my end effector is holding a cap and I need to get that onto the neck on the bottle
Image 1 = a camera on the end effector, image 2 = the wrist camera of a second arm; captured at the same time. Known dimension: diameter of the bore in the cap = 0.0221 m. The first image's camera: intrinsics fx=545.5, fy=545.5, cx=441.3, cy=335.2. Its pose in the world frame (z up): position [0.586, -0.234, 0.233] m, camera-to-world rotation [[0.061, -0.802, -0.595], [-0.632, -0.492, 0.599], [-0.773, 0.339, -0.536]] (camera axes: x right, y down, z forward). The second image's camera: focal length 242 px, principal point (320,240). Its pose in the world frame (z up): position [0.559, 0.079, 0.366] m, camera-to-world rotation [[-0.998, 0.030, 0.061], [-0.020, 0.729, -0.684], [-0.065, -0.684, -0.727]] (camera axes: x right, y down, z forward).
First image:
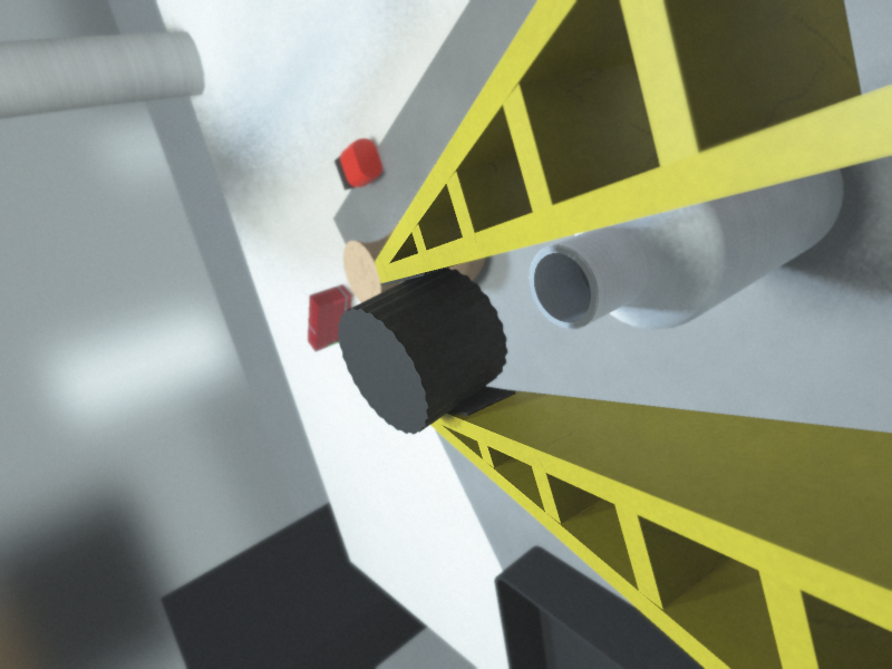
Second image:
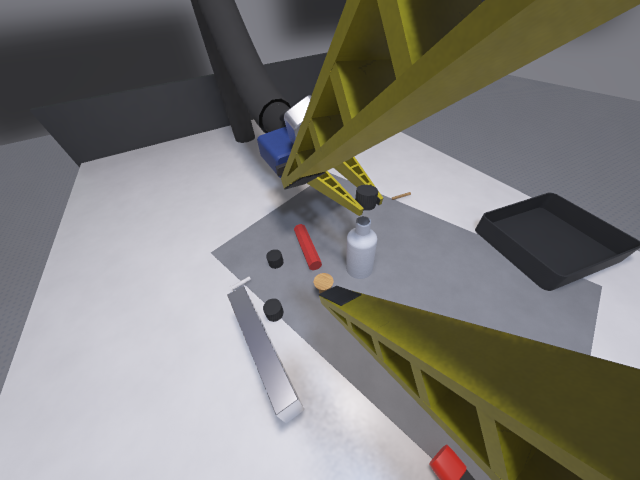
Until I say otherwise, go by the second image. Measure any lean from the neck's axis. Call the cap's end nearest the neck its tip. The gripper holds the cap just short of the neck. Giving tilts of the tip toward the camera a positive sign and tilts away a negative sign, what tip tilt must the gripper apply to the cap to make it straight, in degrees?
-5°

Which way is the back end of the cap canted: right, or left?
It's canted right.

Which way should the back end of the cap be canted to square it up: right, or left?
It should be canted left.

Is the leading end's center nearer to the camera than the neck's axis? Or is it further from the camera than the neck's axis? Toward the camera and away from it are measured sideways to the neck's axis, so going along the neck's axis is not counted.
Nearer

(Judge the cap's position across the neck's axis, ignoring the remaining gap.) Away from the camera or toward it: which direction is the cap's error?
Toward the camera.

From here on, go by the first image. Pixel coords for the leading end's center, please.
(459,325)

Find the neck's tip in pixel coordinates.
(560,288)

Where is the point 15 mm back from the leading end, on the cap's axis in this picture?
(404,358)

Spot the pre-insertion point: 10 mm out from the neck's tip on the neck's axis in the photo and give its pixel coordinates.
(532,301)

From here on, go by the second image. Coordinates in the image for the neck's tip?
(363,221)

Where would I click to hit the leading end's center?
(365,204)

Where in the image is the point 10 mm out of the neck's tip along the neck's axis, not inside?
(363,215)

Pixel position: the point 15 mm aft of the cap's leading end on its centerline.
(366,194)

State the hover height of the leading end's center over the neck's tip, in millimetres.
30.2

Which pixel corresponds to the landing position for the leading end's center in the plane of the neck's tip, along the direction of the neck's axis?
(363,222)

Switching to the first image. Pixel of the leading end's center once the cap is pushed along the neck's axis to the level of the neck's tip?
(554,284)

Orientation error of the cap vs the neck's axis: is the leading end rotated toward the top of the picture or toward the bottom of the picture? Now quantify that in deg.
6 degrees up

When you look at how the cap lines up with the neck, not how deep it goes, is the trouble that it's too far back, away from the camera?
Yes
